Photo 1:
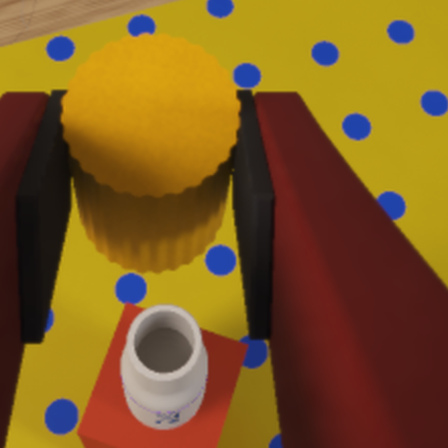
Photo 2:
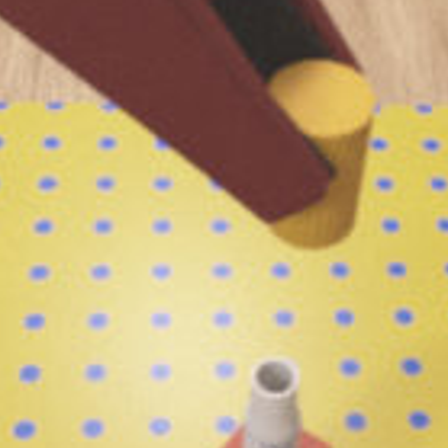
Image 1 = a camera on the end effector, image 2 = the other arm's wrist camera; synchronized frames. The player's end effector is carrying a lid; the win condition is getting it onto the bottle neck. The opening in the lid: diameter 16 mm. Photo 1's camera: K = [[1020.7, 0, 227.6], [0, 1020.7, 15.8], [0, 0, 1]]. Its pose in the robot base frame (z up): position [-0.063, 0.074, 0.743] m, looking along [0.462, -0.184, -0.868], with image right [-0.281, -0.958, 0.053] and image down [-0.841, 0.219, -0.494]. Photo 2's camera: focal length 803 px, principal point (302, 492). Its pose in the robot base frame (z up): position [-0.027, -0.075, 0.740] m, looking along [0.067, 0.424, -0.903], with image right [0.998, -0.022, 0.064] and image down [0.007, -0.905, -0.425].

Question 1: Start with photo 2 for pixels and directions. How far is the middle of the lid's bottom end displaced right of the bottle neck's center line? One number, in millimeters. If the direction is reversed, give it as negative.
5.8
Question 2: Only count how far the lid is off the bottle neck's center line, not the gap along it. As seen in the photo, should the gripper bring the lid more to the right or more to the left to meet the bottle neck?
It should bring it more to the left.
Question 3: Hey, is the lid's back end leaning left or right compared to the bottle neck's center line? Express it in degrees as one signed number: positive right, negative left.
0
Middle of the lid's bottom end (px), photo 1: (152, 201)
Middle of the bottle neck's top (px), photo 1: (164, 341)
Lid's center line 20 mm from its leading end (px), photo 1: (151, 148)
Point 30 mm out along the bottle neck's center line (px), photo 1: (164, 304)
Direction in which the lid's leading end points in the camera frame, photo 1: [-0.06, 0.50, 0.87]
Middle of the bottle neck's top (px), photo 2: (275, 376)
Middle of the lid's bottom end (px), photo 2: (309, 214)
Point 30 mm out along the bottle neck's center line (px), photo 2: (278, 316)
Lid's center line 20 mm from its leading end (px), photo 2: (316, 145)
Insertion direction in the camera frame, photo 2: [-0.06, 0.42, 0.90]
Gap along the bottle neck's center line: 68.1 mm
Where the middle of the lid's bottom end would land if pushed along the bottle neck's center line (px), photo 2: (294, 376)
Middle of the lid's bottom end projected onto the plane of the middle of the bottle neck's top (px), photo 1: (156, 313)
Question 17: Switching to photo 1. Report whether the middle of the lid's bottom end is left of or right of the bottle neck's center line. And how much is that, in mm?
1.9 mm left
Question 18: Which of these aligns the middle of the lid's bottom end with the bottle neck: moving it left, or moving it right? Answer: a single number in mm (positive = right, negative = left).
1.9
